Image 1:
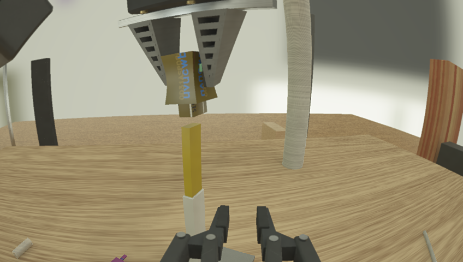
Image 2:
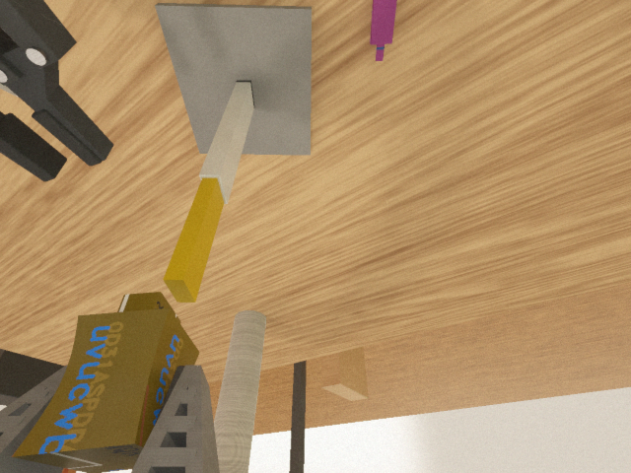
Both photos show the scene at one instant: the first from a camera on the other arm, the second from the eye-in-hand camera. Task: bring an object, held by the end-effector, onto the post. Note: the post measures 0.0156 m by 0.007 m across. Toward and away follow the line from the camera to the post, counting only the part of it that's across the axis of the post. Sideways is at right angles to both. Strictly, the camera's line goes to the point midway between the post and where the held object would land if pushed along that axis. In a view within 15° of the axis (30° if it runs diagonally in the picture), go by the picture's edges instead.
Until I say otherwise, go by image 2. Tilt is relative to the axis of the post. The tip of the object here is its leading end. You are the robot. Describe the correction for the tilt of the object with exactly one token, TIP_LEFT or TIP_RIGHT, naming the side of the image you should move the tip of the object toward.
TIP_RIGHT

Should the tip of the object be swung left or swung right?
It should be swung right.

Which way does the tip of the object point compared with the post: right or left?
Left

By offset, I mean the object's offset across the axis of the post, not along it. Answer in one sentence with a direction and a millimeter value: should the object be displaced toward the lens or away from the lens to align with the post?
It should be displaced 1.3 mm away from the lens.

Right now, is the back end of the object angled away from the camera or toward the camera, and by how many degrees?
Toward the camera, 4 degrees

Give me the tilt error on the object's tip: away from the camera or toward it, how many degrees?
Away from the camera, 4°

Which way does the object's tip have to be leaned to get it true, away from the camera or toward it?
Toward

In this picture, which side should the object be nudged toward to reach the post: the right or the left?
It should be nudged toward the right.

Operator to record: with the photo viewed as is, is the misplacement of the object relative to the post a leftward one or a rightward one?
Leftward
